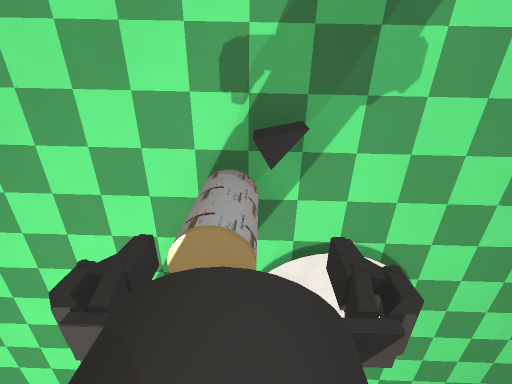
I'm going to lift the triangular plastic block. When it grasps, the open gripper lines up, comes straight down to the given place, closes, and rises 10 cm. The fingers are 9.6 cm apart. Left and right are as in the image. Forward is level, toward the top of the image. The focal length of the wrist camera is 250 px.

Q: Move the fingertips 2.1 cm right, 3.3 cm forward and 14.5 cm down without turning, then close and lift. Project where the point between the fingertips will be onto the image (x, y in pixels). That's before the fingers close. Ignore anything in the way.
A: [271, 136]

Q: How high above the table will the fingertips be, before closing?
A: 0.8 cm

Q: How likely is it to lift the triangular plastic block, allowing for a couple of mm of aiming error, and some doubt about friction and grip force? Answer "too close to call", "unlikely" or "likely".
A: likely

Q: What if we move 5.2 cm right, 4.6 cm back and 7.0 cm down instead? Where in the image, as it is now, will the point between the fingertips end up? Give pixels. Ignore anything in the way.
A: [307, 244]

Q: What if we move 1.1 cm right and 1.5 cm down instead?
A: [262, 236]

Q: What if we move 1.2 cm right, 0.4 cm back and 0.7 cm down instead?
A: [262, 249]

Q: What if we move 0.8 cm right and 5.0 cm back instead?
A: [256, 314]
